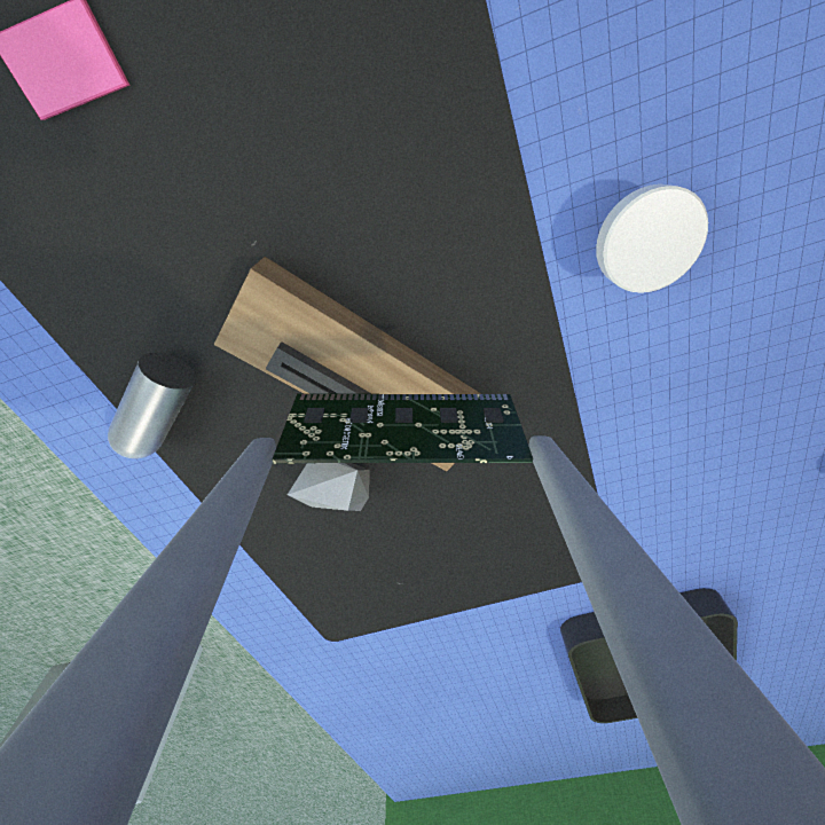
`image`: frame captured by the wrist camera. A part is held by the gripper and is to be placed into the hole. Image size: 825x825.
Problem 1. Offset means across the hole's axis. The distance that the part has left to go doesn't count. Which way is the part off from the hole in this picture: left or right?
right
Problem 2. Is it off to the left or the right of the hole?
right
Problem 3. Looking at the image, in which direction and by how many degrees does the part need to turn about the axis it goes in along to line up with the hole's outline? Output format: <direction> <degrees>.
clockwise 34
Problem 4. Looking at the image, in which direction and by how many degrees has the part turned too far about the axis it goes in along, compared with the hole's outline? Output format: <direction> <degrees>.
counterclockwise 34
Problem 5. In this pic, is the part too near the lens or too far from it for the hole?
Too near
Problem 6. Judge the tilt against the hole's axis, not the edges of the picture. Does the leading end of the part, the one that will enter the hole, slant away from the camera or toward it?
toward
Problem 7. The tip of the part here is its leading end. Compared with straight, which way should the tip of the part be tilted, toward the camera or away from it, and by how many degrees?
Away from the camera, 3°
